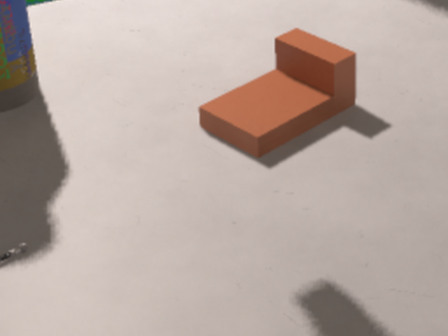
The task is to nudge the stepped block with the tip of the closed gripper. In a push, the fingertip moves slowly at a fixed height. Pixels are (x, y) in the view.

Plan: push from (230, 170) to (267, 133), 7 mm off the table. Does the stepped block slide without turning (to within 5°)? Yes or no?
Yes
